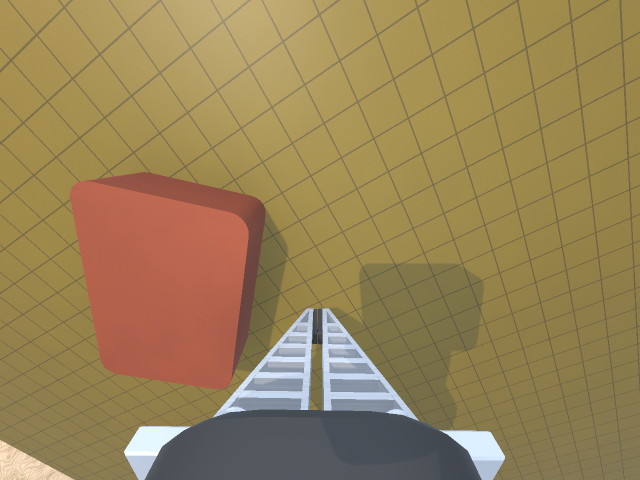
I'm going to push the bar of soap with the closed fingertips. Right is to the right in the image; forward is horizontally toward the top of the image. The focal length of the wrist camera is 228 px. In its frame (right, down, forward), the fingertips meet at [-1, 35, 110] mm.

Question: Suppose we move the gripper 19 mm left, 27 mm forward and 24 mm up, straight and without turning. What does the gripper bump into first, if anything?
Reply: Nothing
